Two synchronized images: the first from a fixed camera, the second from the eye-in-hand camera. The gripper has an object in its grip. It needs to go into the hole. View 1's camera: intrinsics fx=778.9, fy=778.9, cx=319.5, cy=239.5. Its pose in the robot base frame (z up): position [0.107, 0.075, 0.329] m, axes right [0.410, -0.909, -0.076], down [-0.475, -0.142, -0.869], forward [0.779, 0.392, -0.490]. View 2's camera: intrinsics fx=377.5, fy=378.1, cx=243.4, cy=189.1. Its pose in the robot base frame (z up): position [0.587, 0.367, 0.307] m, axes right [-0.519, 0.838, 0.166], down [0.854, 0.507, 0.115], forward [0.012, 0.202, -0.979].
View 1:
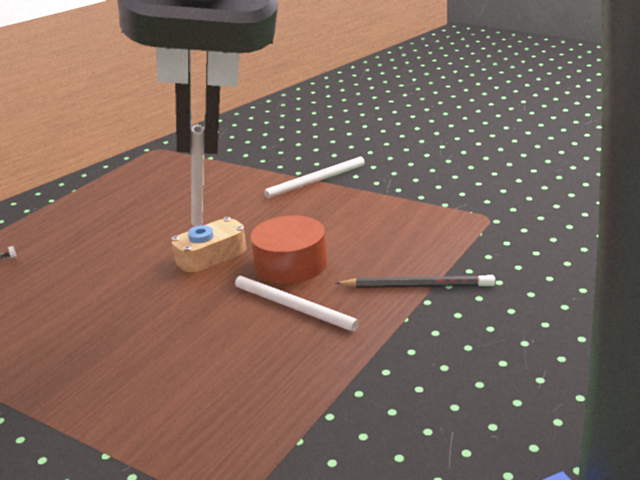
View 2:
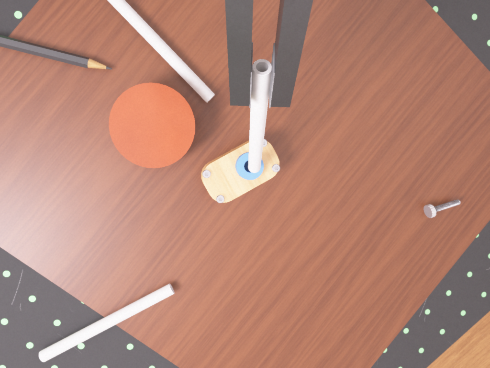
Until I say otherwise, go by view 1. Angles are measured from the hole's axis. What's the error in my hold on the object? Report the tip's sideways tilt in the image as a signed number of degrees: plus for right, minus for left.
-6°
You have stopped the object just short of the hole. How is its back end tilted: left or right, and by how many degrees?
Right, 6°
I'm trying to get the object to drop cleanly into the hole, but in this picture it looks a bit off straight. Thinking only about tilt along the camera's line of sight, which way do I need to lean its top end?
Away from the camera
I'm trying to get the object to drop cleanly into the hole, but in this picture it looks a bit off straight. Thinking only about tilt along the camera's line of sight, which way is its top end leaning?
Toward the camera
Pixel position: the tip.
[196, 222]
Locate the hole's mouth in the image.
[200, 231]
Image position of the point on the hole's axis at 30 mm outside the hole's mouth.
[194, 198]
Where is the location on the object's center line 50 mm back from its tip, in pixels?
[197, 184]
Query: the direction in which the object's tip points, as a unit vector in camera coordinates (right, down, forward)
[-0.13, 0.56, 0.81]
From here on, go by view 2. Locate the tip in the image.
[254, 167]
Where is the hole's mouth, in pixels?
[250, 166]
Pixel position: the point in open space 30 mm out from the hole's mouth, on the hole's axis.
[258, 168]
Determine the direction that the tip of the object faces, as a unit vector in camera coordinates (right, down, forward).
[-0.01, 0.35, 0.94]
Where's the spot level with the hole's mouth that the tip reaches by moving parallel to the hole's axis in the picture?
[252, 166]
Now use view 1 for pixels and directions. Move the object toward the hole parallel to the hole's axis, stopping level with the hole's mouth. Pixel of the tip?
[198, 231]
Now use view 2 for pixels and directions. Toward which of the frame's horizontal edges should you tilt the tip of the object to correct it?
Toward the top edge
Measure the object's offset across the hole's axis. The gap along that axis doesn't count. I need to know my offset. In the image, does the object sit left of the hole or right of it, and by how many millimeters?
Right of it, 1 mm
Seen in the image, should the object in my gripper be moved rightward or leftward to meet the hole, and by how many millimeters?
Leftward, 1 mm
